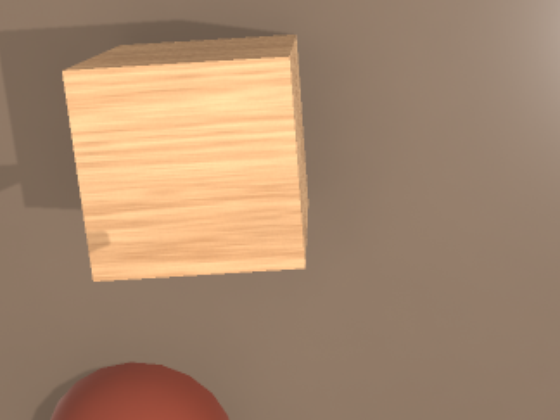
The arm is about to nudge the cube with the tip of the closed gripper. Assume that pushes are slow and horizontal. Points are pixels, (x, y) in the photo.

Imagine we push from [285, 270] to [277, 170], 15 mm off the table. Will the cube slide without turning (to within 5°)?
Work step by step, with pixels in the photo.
In the photo, it goes mostly up.
The center of mass is at [204, 146]. Projected to the push's height, it's at [210, 135].
The push's line passes right of the center of mass.
Pushing up, right of the center of mass, turns it counterclockwise.
Answer: No.
